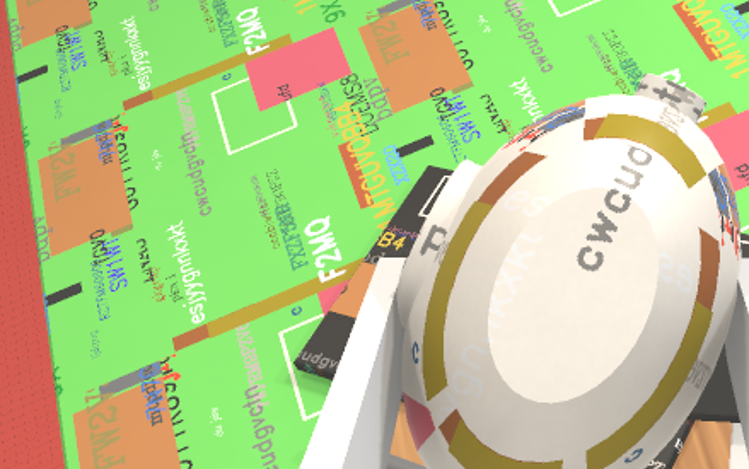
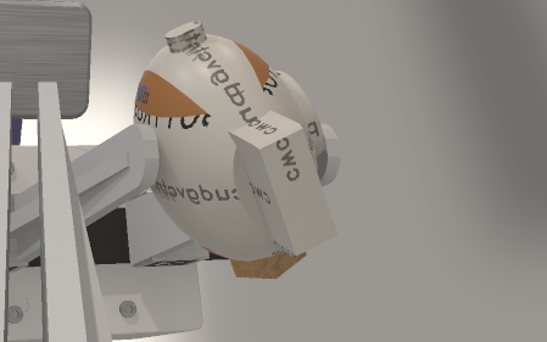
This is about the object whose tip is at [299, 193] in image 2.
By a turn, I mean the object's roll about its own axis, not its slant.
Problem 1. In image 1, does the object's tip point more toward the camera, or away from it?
away
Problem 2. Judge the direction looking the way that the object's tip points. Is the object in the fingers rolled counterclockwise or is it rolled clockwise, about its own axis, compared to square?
clockwise
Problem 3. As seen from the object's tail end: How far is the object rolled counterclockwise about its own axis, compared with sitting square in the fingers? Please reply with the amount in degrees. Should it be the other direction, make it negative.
-25
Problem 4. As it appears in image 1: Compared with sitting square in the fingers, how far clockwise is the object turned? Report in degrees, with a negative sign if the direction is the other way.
+25
